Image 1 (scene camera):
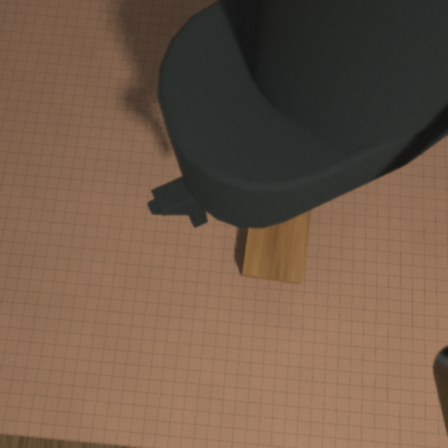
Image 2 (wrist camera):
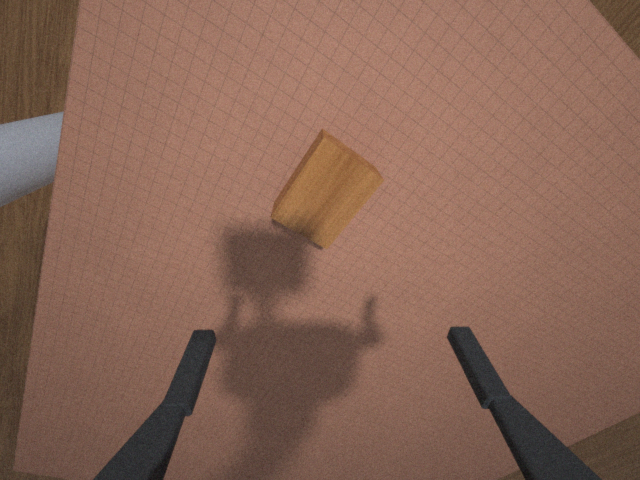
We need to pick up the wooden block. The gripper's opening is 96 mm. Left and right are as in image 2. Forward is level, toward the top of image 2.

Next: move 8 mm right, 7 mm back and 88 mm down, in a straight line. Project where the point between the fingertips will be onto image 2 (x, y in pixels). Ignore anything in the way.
[336, 236]

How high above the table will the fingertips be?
30 mm

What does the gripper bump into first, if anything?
Nothing

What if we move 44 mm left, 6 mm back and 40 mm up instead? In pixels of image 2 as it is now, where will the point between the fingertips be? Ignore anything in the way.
[197, 456]

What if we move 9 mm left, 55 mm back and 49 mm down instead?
[312, 330]

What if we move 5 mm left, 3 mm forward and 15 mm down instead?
[321, 302]

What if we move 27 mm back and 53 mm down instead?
[326, 293]
